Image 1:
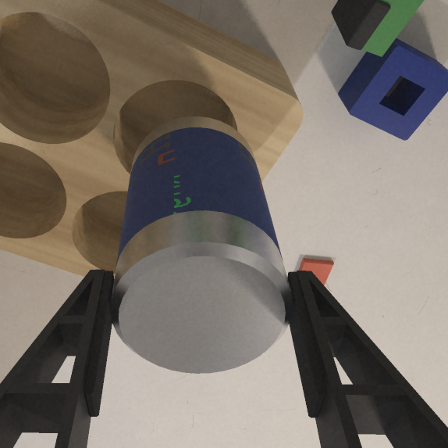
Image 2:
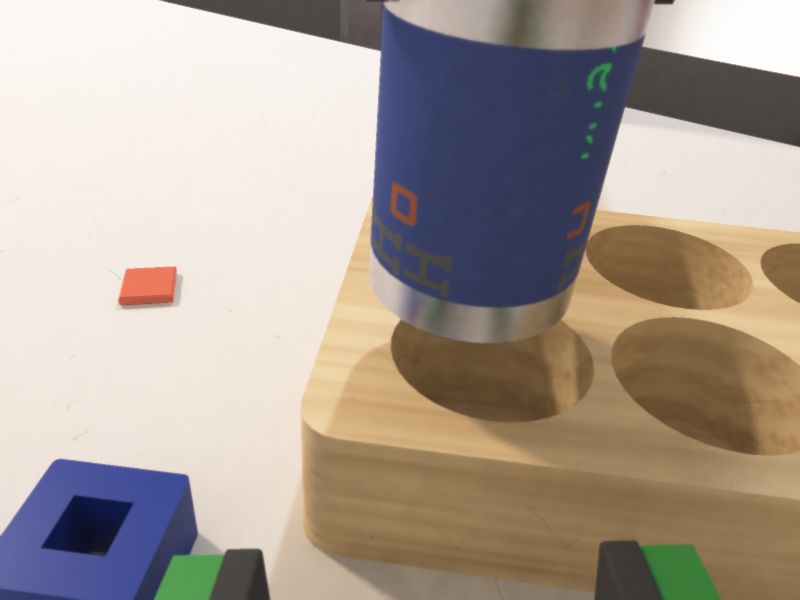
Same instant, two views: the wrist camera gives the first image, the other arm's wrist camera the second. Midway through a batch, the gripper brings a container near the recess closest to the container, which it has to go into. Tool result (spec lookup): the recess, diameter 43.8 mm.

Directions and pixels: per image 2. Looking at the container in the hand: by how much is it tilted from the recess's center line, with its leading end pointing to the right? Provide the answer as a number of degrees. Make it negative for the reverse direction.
-1
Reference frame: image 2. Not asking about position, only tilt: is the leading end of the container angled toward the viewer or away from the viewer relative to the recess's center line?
Away
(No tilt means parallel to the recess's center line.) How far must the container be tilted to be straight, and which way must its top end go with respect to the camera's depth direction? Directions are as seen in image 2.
2 degrees, top end away from the camera
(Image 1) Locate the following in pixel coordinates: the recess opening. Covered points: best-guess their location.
(175, 140)
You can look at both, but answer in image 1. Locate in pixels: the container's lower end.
(193, 172)
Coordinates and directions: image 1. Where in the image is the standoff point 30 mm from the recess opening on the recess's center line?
(174, 188)
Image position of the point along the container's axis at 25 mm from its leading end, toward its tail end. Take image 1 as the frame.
(196, 214)
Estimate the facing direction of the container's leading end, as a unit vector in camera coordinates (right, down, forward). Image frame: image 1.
[-0.01, -0.59, 0.81]
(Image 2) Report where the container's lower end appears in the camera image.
(468, 285)
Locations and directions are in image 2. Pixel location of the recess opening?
(491, 350)
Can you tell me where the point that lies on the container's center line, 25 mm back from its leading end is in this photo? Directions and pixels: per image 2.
(486, 174)
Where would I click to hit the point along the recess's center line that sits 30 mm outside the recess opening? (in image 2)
(514, 227)
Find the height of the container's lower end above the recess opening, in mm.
15 mm
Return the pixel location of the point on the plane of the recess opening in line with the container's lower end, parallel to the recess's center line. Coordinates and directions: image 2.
(459, 344)
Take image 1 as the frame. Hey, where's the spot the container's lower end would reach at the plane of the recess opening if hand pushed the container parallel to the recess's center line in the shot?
(192, 149)
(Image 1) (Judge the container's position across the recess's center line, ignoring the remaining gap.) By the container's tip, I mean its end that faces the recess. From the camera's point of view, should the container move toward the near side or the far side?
Toward the near side.
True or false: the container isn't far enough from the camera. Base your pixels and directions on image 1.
False
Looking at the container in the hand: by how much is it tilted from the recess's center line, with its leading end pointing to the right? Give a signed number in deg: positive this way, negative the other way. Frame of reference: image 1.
0
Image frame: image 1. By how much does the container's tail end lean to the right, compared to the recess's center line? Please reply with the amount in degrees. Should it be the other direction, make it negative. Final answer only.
0
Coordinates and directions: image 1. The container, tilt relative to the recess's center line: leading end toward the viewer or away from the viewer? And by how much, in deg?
Away, 2°
